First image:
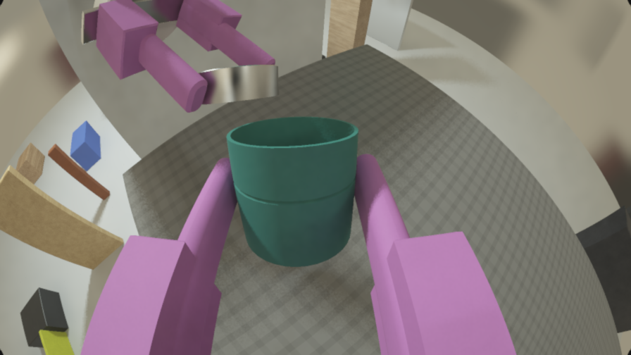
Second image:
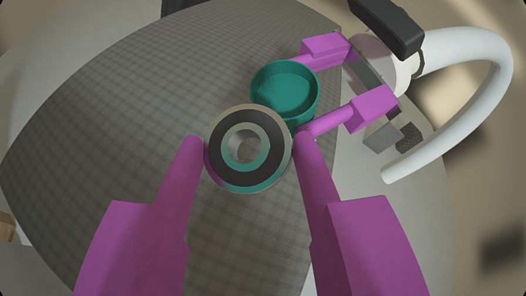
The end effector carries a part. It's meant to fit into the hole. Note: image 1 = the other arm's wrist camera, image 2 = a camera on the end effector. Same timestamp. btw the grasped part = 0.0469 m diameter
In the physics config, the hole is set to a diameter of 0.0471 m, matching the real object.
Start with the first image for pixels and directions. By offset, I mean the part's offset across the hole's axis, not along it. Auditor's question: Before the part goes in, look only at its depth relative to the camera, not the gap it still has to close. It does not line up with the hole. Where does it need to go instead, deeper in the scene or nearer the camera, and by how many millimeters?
Nearer the camera, 45.2 mm

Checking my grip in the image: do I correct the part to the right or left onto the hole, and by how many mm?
Right, 23.8 mm

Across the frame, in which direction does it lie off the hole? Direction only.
left

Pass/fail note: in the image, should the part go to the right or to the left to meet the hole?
To the right
